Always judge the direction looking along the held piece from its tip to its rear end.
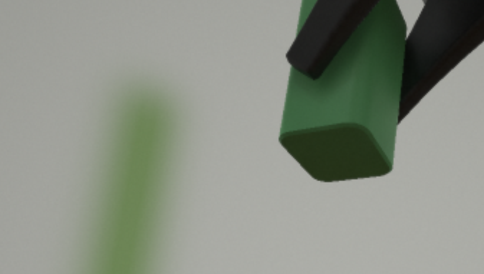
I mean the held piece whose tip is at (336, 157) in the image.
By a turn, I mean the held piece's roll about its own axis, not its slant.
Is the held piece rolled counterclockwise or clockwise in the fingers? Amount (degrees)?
Clockwise, 8.6 degrees

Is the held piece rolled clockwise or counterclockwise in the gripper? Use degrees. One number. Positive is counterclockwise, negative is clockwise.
-8.6
